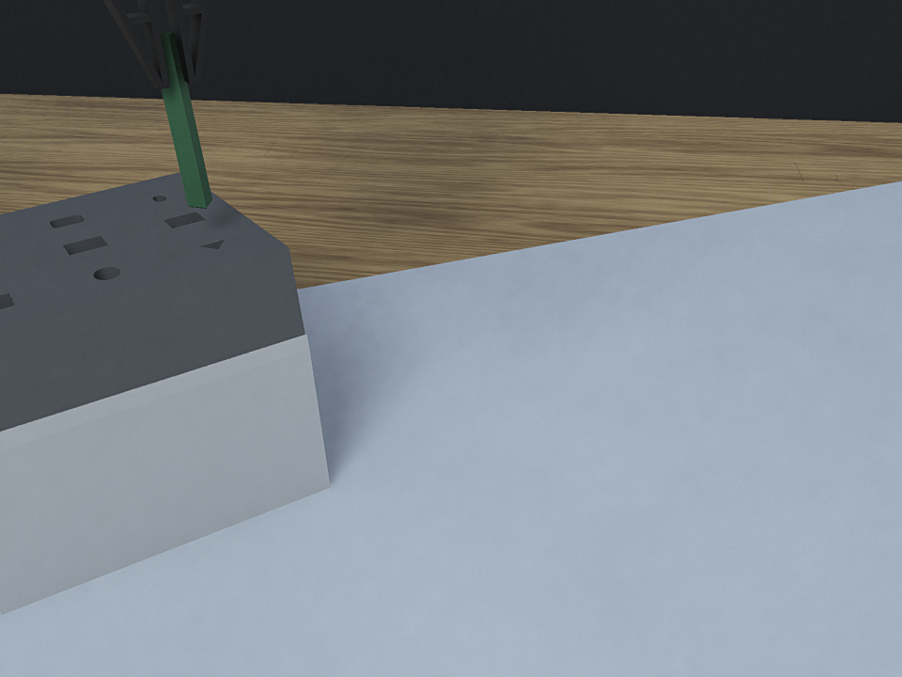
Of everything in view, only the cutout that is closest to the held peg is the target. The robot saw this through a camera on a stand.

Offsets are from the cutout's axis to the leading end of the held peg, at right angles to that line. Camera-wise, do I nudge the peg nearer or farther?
nearer
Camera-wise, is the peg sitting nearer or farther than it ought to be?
farther
